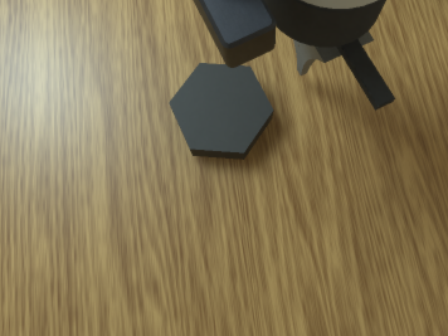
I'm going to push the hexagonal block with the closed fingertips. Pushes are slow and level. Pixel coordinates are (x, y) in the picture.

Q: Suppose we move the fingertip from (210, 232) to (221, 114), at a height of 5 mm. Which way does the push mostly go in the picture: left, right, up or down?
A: up

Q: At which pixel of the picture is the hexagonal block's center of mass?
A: (221, 110)

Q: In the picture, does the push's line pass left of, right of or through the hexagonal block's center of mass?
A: Through it

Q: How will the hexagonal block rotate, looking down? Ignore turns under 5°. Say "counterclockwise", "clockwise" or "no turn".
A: no turn
